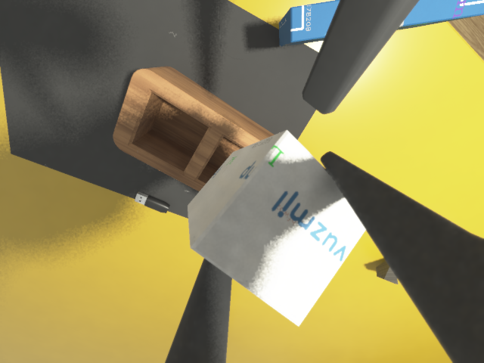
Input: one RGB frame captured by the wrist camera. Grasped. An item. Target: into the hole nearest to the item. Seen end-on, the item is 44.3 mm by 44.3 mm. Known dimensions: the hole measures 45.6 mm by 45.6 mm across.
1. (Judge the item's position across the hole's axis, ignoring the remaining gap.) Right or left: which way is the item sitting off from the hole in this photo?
right

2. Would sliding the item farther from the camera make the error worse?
No

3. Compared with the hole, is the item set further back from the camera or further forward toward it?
Further forward

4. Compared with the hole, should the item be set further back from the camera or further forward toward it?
Further back

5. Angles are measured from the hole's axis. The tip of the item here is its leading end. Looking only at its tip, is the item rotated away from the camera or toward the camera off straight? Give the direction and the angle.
Away from the camera, 30°

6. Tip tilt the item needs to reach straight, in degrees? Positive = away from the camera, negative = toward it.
-30°

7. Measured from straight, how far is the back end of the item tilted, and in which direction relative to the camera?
30°, toward the camera

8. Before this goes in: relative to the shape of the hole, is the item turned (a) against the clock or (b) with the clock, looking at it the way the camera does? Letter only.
b

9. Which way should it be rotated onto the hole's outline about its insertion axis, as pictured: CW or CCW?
CCW

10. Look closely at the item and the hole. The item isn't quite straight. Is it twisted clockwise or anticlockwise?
clockwise

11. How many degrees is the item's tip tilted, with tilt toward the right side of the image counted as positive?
-13°

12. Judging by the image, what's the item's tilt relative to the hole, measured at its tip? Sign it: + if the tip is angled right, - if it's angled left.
-13°

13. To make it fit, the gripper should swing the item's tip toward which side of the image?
Right
